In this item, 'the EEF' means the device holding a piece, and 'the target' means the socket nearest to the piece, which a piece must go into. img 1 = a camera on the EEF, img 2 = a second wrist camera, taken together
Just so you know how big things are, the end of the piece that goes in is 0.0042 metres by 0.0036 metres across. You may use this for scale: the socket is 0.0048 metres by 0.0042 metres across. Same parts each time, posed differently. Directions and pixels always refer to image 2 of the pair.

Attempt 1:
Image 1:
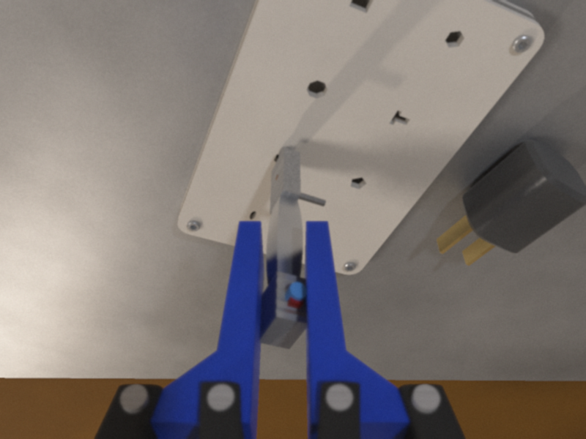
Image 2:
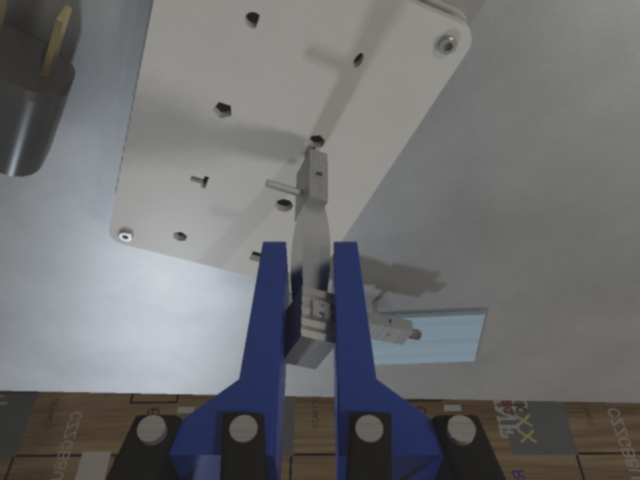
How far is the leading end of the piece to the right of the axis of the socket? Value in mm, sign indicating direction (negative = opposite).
-1.2
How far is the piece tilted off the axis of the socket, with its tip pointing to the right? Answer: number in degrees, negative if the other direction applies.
0
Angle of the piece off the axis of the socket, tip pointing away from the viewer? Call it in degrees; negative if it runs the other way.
0
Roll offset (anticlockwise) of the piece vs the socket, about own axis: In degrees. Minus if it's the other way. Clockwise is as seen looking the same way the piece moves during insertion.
0
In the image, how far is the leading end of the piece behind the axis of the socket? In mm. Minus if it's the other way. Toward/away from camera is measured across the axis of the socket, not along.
3.5
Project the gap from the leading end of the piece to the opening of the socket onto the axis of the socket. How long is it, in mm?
0.2 mm

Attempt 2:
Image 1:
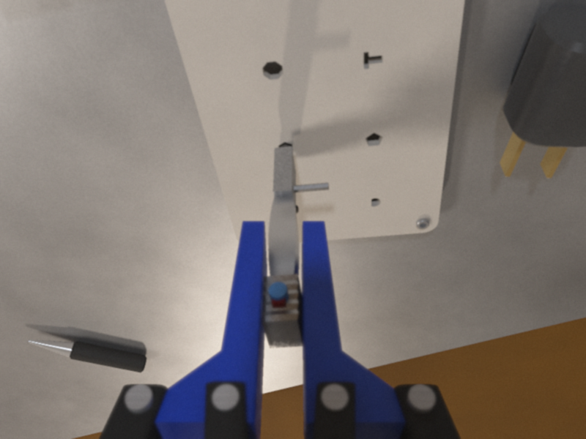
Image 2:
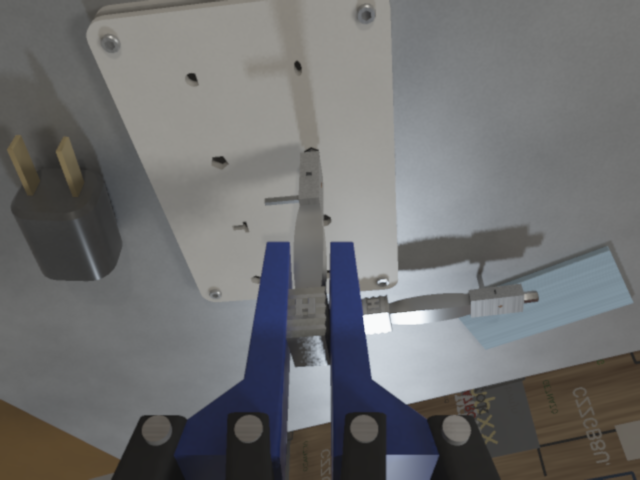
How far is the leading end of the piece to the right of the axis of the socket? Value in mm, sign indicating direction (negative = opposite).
0.0
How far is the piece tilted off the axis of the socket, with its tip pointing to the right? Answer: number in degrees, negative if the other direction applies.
0
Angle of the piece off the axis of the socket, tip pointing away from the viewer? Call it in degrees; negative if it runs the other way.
0
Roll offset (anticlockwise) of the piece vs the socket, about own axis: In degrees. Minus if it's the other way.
0
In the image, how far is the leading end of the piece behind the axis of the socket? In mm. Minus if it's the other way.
0.0
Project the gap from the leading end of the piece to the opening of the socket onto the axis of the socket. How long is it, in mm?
0.2 mm
